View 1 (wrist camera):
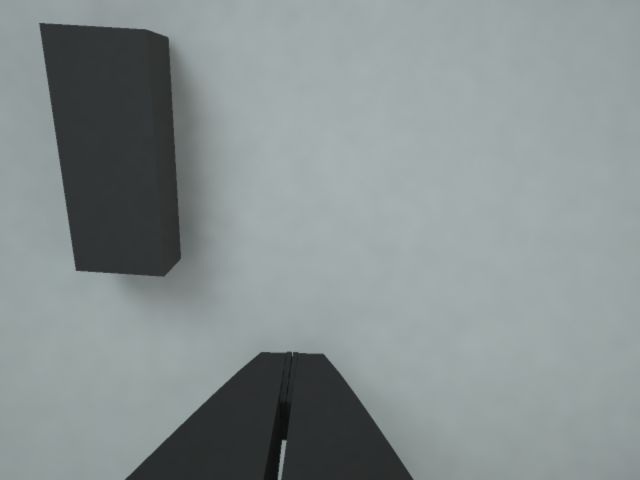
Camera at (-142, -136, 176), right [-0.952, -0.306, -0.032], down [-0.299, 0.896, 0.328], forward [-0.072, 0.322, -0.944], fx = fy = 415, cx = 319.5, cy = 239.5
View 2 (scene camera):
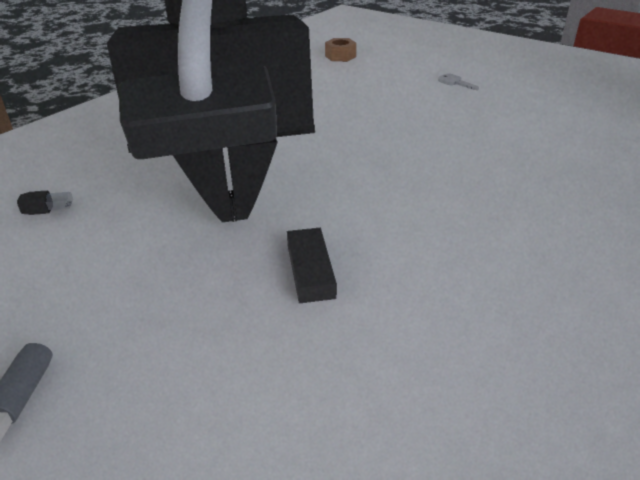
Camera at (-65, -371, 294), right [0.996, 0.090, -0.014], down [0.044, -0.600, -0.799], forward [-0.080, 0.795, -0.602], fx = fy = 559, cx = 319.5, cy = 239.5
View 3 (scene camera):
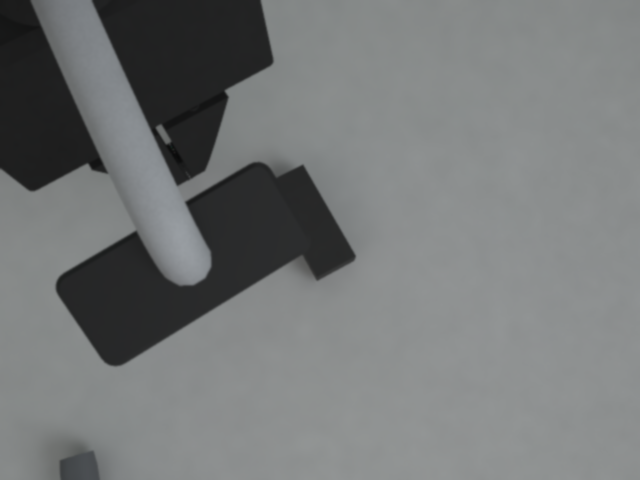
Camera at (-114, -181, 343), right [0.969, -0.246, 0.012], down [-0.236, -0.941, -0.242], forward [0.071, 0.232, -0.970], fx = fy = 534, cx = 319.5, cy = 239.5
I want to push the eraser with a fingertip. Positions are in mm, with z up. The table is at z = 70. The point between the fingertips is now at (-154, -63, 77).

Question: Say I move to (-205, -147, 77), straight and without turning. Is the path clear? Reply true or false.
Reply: true
